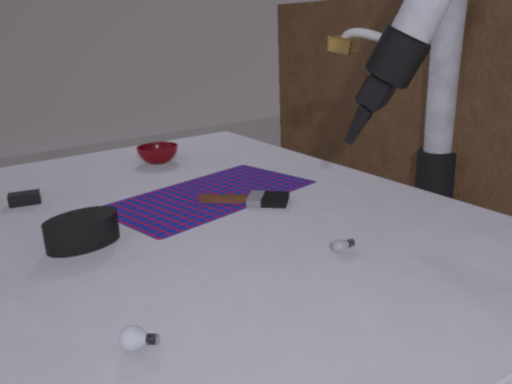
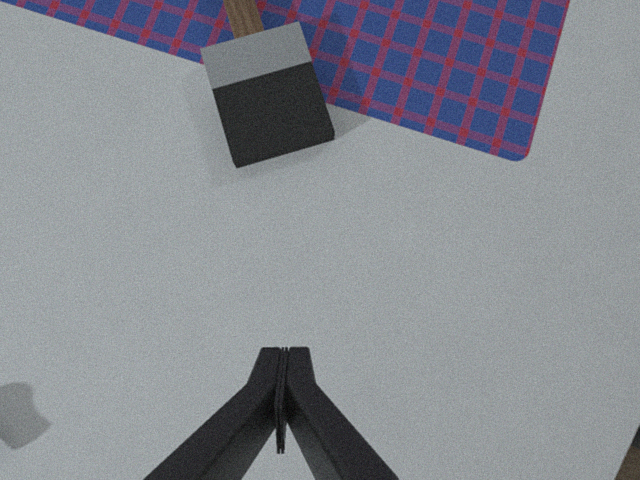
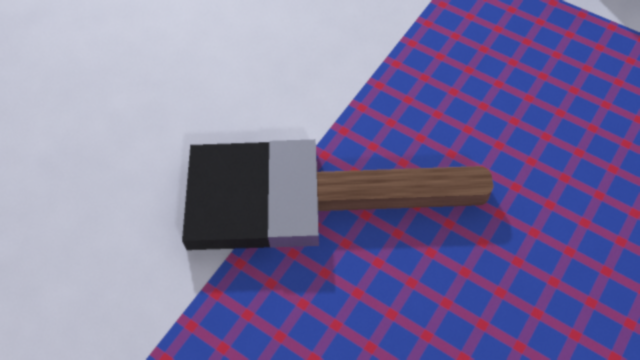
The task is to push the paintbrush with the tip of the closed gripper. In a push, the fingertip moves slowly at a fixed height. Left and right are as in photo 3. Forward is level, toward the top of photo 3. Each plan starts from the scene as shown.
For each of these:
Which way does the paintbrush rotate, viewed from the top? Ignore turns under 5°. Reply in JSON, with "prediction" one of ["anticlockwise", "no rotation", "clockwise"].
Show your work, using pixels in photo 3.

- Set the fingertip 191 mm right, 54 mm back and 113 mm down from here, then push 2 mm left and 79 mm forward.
Center of mass: (303, 191)
Path: (341, 252) to (336, 128)
Looking along the push, its line passes 19 mm right of the center of mass.
Pushing on the right turns it counterclockwise.
Answer: {"prediction": "anticlockwise"}

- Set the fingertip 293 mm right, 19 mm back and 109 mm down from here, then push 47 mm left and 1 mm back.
Center of mass: (303, 191)
Path: (529, 187) to (441, 190)
Looking along the push, its line passes 4 mm left of the center of mass.
That leaves almost no lever to turn it.
Answer: {"prediction": "no rotation"}

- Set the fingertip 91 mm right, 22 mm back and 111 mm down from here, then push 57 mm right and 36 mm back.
Center of mass: (303, 191)
Path: (158, 198) to (258, 258)
Looking along the push, its line passes 46 mm right of the center of mass.
Pushing on the right turns it counterclockwise.
Answer: {"prediction": "anticlockwise"}

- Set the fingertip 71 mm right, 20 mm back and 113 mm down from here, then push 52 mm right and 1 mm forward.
Center of mass: (303, 191)
Path: (124, 198) to (218, 195)
Looking along the push, its line passes 1 mm left of the center of mass.
That leaves almost no lever to turn it.
Answer: {"prediction": "no rotation"}

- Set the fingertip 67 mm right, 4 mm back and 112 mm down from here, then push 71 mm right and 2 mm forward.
Center of mass: (303, 191)
Path: (121, 171) to (248, 167)
Looking along the push, its line passes 17 mm left of the center of mass.
Pushing on the left turns it clockwise.
Answer: {"prediction": "clockwise"}

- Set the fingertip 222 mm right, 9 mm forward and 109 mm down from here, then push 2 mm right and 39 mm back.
Center of mass: (303, 191)
Path: (396, 146) to (404, 208)
Looking along the push, its line passes 53 mm left of the center of mass.
Pushing on the left turns it clockwise.
Answer: {"prediction": "clockwise"}
